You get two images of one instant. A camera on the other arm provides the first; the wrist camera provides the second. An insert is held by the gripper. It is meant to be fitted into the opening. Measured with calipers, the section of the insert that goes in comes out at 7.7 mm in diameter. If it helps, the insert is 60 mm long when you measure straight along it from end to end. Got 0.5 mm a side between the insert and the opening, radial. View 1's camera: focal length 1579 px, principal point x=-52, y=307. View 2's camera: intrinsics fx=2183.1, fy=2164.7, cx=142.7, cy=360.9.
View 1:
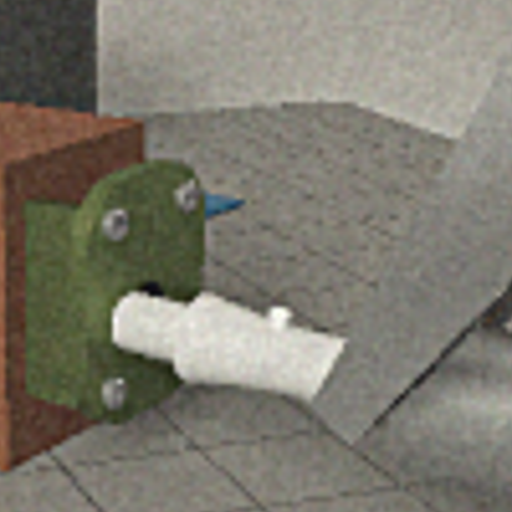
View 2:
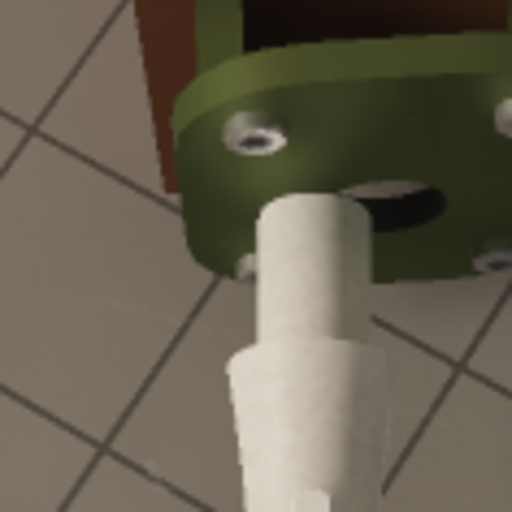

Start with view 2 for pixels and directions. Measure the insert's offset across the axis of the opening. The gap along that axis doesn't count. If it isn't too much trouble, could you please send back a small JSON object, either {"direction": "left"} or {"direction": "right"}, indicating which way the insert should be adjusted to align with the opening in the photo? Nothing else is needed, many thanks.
{"direction": "right"}
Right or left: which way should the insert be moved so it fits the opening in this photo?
right
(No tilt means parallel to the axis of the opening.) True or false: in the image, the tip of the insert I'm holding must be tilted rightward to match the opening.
False
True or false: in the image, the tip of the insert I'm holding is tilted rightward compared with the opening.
True
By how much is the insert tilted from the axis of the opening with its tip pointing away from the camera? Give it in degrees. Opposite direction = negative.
0
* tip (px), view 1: x=129, y=320
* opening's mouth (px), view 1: x=147, y=312
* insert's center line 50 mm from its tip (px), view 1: x=486, y=410
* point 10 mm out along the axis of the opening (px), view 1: x=211, y=326
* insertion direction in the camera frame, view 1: [-0.76, -0.18, 0.62]
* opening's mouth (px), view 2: x=384, y=207
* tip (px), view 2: x=314, y=214
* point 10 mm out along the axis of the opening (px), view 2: x=394, y=340
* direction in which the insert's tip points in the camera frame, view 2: [0.03, -0.94, 0.34]
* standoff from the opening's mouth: 0.3 mm
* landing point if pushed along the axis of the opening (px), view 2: x=314, y=210
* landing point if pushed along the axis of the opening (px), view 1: x=127, y=320
